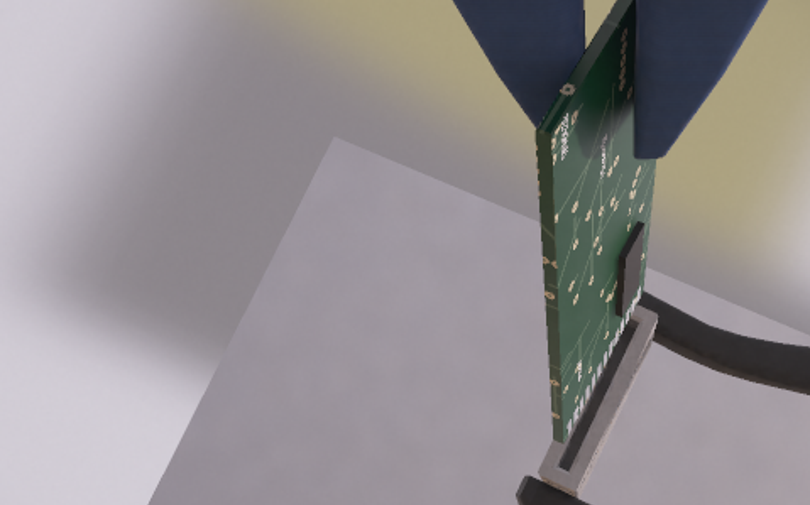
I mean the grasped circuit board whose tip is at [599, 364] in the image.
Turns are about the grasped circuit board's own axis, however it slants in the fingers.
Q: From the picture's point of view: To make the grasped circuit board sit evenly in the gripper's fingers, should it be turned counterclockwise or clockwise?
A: Counterclockwise

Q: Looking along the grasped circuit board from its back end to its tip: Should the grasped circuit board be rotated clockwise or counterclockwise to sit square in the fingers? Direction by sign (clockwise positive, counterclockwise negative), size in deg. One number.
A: -25
